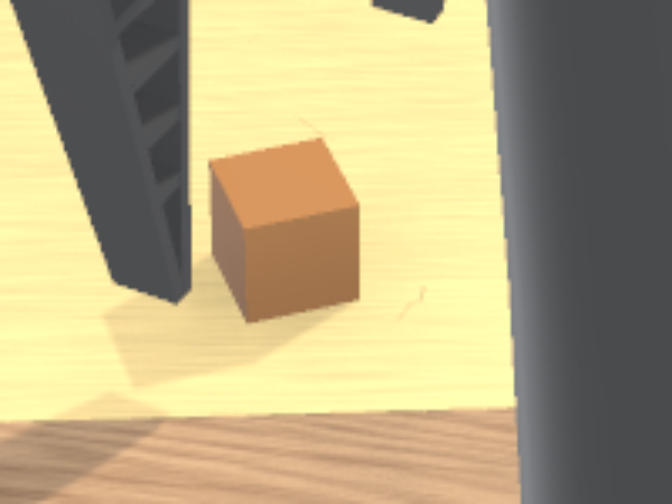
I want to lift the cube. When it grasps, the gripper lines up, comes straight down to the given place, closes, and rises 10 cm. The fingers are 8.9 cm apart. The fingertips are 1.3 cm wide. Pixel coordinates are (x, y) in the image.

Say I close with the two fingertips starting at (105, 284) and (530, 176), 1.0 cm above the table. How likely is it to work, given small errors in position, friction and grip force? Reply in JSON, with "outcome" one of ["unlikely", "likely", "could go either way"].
{"outcome": "likely"}
